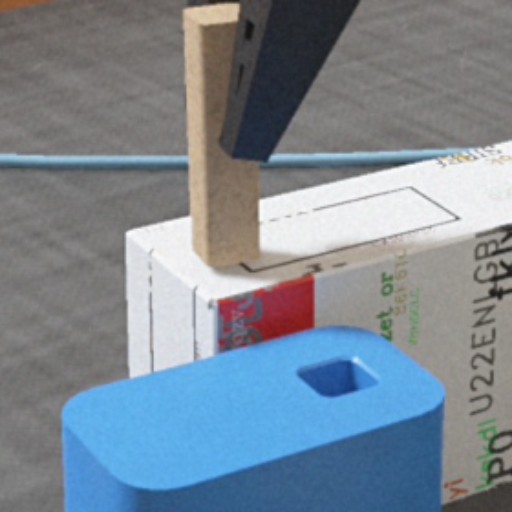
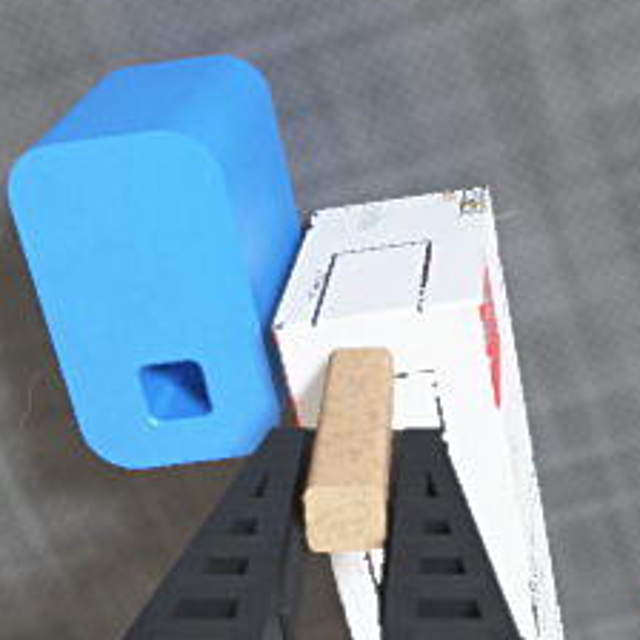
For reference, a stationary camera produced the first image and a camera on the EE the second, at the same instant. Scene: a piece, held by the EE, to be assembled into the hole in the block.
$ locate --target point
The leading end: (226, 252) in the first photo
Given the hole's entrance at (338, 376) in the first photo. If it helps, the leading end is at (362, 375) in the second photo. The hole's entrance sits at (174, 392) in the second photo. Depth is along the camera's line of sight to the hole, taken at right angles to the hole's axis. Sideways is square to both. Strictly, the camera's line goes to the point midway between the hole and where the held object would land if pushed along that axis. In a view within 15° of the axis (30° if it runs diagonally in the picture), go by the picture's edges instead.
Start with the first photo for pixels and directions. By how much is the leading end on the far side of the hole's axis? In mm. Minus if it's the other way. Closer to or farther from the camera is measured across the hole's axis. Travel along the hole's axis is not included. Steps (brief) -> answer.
The first photo: leading end at (226, 252), hole at (338, 376)
The second photo: leading end at (362, 375), hole at (174, 392)
Let g be the gap along the axis, d the offset away from the first photo's camera, and s the offset to the right in the first photo
s ≈ -15.9 mm
In the first photo it looks 17.8 mm out along the axis: 0.88 g + 0.48 d + 0.02 s = 17.8
In the second photo it looks 21.1 mm across the axis (right is positive): 0.99 d + 0.12 s = 21.1
Solving: g = 7.9 mm, d = 23.2 mm
=> 23.2

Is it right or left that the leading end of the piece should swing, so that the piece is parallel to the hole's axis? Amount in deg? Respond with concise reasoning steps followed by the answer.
Leading end at (226, 252)
30 mm back along its center line: (220, 57)
If it were straight, that would be at (224, 60)
The difference has a component of 4.1 px left
At about 7.12 px/mm, that's 4.1 / 7.12 = 0.6 mm
Its back end leans asin(0.6 / 30) = 1° that way, so its leading end points right
=> left, 1°

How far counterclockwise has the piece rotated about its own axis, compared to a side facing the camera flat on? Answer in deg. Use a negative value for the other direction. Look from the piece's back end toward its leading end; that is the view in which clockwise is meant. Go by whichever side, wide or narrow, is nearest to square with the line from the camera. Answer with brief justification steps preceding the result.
Across its leading end, its midline runs from (198, 257) to (253, 248)
Square to the camera, that would run from (196, 254) to (255, 251)
So it's rolled about 19° counterclockwise
=> 19

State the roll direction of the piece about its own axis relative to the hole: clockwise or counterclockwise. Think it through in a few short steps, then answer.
Across its leading end, its midline runs from (198, 257) to (253, 248)
Matched to the hole, that would run from (199, 259) to (252, 246)
So it's rolled about 8° clockwise
=> clockwise
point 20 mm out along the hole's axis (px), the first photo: (340, 244)
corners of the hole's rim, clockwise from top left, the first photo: (294, 370), (350, 355), (383, 381), (326, 398)
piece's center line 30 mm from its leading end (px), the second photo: (348, 489)
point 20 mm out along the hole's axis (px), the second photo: (141, 463)
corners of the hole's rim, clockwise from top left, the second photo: (135, 368), (198, 360), (213, 416), (151, 424)
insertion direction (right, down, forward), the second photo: [0.00, -0.45, 0.89]
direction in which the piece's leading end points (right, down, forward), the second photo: [-0.04, -0.45, 0.89]
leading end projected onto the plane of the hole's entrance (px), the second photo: (367, 350)
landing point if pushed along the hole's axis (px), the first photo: (226, 301)
